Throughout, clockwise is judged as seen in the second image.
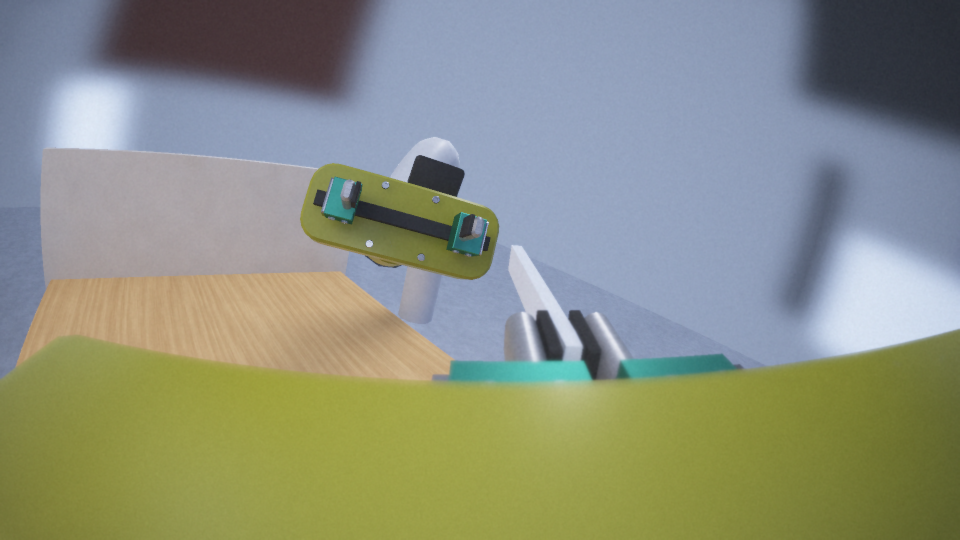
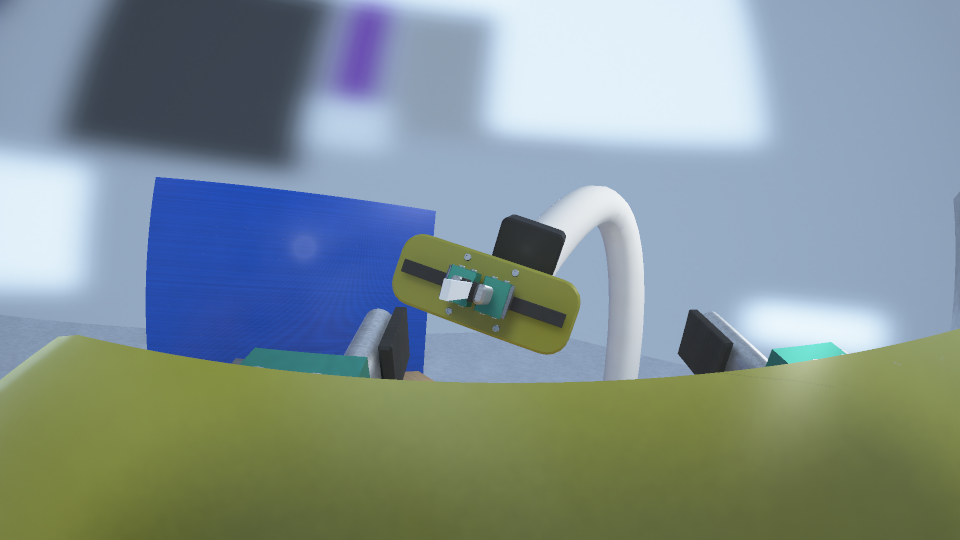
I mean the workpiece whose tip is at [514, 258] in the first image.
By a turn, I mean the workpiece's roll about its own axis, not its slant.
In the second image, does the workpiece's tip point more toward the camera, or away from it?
toward
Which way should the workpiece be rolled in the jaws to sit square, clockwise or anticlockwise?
clockwise
